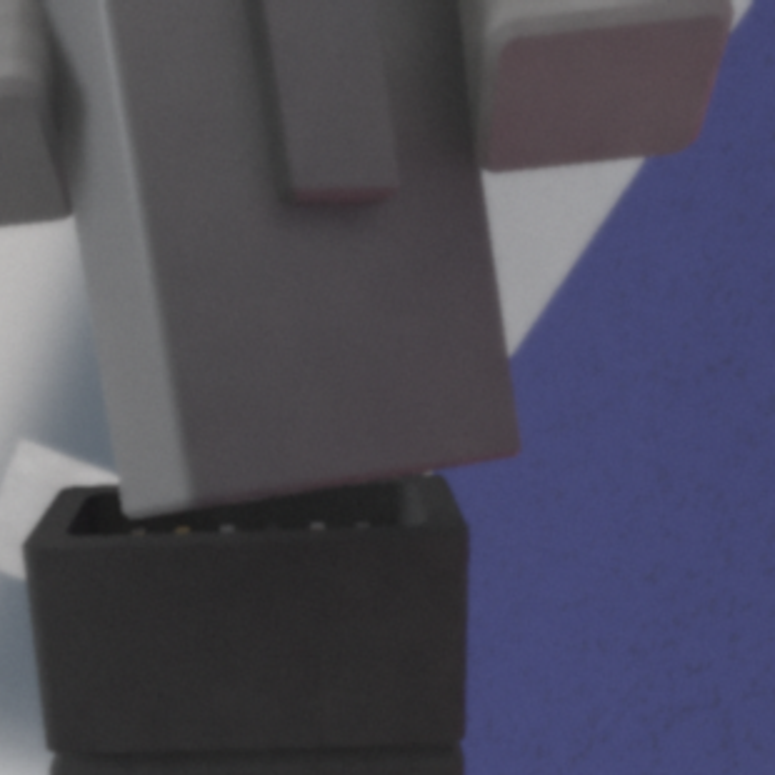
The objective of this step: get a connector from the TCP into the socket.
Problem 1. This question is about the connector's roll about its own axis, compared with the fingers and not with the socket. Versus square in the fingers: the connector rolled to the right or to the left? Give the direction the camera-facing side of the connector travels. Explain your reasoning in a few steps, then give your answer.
Across its leading end, its midline runs from (152, 514) to (479, 463)
Square in the fingers, that would run from (138, 517) to (521, 455)
So it's rolled about 31° to the right
Answer: right
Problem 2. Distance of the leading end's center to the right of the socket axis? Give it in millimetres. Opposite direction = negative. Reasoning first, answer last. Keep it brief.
Leading end at (328, 486), socket at (248, 508)
Gap along the axis ≈ 3.4 mm
Pushed straight in, it lands at (330, 555)
Its miss has a component of 79.9 px to the right
Scale that way ≈ 19.66 px/mm
Offset = 79.9 / 19.66 = 4.1 mm
Answer: 4.1
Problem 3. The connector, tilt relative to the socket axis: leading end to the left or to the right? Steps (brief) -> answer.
Leading end at (328, 486)
20 mm back along its center line: (259, 48)
If it were straight, that would be at (317, 8)
The difference has a component of 57.1 px to the left
At about 23.34 px/mm, that's 57.1 / 23.34 = 2.4 mm
Its rear end leans asin(2.4 / 20) = 7° that way, so its leading end points to the right
Answer: right
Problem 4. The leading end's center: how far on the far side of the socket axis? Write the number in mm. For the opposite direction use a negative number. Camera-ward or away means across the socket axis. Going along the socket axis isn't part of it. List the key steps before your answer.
Leading end at (328, 486), socket at (248, 508)
Gap along the axis ≈ 3.4 mm
Pushed straight in, it lands at (330, 555)
Its miss has a component of 50.0 px nearer to the camera
Scale that way ≈ 5.91 px/mm
Offset = 50.0 / 5.91 = 8.5 mm
Answer: -8.5
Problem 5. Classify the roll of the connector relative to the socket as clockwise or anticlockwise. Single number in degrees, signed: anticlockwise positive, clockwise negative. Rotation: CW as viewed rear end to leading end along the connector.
32
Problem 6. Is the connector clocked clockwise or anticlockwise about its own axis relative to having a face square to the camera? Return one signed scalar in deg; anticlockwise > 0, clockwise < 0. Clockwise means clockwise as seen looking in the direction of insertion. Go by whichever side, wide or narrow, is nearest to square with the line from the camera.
32
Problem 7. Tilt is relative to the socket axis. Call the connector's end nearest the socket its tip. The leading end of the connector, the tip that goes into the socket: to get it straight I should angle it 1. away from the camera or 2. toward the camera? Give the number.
1
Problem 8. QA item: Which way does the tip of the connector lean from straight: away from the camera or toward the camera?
The tip leans 16° toward the camera.
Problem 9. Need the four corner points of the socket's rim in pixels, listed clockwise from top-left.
(88, 493), (414, 482), (430, 525), (62, 537)
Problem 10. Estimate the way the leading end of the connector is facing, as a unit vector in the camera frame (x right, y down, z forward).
[0.16, 0.98, 0.07]
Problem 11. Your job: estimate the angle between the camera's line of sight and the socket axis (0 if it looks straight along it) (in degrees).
74°
